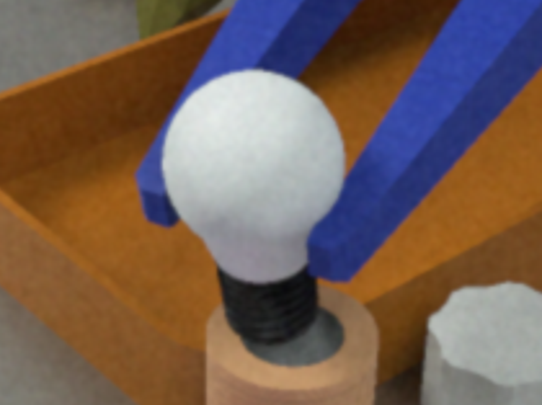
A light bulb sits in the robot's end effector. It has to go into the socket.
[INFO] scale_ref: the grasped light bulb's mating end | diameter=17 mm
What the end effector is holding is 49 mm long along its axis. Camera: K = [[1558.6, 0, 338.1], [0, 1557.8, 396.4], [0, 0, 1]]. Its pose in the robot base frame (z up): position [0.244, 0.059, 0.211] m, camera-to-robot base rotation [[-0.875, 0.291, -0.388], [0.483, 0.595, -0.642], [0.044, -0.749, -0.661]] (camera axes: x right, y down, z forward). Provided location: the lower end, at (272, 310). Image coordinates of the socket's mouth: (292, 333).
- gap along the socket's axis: 2 mm
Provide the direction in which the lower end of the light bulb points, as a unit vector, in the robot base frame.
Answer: [-0.17, -0.13, -0.98]
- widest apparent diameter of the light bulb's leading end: 89 px
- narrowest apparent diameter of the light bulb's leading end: 68 px
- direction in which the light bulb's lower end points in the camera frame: [0.05, 0.60, 0.80]
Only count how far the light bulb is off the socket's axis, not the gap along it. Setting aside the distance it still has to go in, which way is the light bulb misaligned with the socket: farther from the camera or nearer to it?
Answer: Farther
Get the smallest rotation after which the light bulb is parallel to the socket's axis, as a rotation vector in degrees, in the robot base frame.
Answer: [8, -10, 0]
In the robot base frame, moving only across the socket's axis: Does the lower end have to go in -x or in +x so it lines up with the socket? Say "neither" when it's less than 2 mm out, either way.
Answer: neither
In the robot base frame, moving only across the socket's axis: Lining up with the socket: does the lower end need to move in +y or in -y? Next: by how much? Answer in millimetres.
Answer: +y, 5 mm
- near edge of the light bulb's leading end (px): (271, 344)
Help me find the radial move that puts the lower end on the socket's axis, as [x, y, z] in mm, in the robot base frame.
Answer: [-1.3, 5.1, 0.0]
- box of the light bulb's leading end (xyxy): [227, 276, 316, 344]
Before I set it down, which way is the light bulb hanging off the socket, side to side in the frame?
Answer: Left
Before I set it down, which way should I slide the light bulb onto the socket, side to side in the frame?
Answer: Right
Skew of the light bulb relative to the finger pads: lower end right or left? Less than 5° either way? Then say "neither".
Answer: neither
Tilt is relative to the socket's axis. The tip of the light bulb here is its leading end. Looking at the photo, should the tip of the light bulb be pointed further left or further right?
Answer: It should be pointed further left.
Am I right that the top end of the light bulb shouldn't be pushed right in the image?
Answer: No
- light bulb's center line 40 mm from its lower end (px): (251, 140)
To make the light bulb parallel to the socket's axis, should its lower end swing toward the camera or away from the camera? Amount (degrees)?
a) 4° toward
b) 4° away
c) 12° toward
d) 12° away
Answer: c
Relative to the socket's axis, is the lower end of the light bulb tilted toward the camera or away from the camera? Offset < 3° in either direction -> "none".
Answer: away
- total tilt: 13°
